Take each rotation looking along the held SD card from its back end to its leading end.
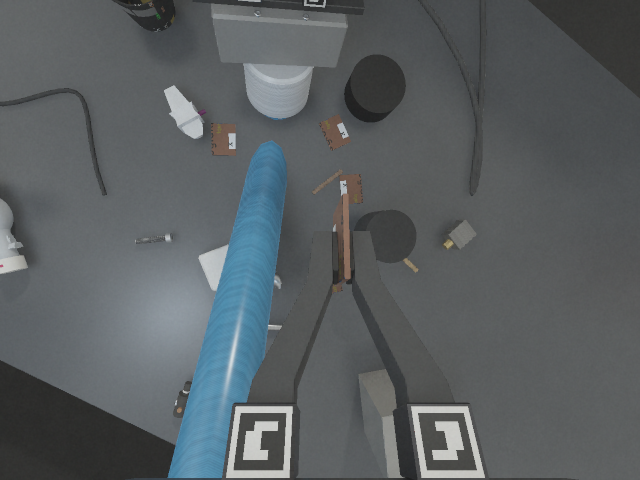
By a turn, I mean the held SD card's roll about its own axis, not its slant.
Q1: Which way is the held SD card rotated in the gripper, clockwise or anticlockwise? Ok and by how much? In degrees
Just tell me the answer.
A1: 6° clockwise

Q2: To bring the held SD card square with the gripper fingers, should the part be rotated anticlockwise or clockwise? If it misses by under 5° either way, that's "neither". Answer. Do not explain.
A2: Anticlockwise
